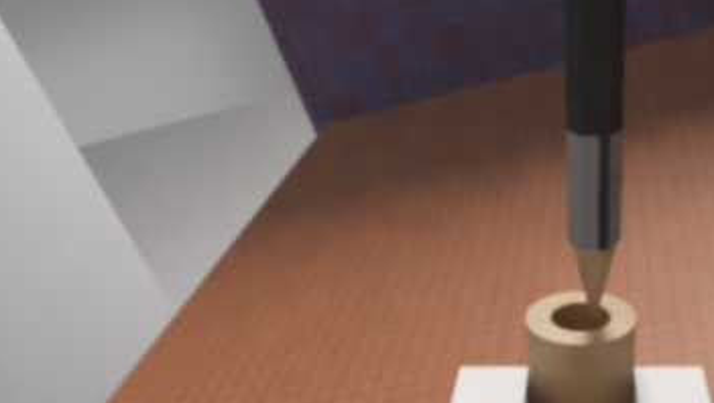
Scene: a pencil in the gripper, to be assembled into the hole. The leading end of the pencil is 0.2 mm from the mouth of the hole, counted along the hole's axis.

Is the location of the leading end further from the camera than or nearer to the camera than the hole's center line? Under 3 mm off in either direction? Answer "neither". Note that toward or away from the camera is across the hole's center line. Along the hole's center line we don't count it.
neither
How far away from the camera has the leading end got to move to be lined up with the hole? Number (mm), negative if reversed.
0.5
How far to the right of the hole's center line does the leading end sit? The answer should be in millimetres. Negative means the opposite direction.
2.2
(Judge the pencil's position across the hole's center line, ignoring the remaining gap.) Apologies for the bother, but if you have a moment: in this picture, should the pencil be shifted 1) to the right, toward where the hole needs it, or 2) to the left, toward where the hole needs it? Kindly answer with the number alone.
2
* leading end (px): (593, 317)
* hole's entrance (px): (580, 316)
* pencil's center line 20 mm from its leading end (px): (594, 204)
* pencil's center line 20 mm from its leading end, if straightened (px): (594, 204)
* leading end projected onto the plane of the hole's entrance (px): (593, 317)
